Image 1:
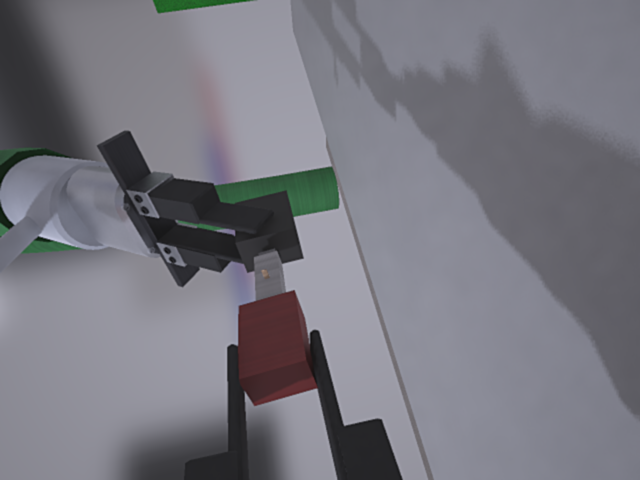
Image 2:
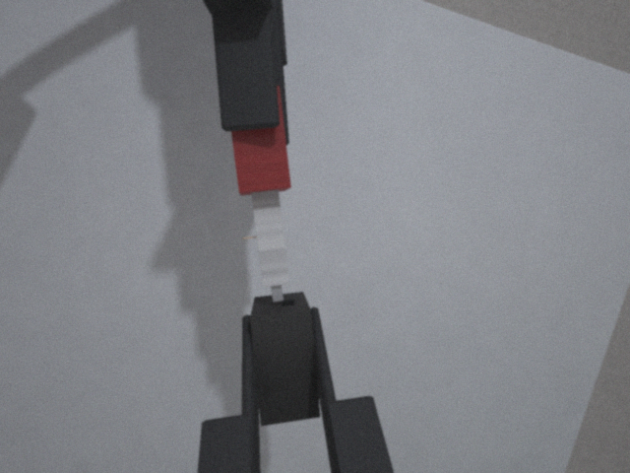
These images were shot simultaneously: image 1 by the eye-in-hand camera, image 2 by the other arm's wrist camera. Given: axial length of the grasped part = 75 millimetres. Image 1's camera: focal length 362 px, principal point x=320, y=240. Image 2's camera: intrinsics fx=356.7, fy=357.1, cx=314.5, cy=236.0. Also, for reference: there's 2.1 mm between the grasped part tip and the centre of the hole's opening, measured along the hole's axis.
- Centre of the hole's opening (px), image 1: x=270, y=256
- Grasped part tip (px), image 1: x=267, y=253
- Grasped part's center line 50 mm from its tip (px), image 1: x=274, y=328
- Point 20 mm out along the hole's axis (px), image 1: x=274, y=282
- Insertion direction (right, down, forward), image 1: [-0.20, -0.59, 0.78]
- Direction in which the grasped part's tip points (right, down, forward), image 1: [-0.17, -0.57, 0.80]
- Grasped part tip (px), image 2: x=277, y=298
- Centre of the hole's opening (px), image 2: x=287, y=302
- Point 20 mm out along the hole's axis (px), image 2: x=283, y=251
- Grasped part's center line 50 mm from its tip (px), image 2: x=261, y=167
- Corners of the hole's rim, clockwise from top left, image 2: x=282, y=300, x=292, y=299, x=294, y=304, x=282, y=306
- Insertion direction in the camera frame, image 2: [0.09, 0.99, 0.06]
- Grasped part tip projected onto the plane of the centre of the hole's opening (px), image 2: x=278, y=304
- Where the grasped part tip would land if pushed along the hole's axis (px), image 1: x=267, y=250

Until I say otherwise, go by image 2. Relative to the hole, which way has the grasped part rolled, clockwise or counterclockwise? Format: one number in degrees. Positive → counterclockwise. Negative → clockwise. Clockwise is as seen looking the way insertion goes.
+3

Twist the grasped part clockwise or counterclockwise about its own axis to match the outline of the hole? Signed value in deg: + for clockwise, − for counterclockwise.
+3

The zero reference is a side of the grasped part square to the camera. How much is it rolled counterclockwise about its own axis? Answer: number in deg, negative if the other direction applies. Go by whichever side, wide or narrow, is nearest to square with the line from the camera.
+2

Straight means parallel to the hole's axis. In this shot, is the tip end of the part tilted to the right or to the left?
It's tilted to the right.

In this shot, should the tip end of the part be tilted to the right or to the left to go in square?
It should be tilted to the left.

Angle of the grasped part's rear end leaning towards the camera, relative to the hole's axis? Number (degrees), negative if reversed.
+1

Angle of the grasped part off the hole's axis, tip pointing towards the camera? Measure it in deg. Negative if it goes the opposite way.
-1

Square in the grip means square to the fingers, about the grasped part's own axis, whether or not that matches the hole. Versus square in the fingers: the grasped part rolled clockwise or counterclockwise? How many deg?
Counterclockwise, 12°

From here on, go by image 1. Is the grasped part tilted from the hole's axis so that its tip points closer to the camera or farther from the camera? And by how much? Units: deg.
Farther, 1°

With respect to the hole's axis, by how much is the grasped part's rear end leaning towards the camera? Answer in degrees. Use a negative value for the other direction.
+1

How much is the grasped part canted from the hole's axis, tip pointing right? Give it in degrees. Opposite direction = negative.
+2

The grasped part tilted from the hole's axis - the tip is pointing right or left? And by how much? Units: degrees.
Right, 2°
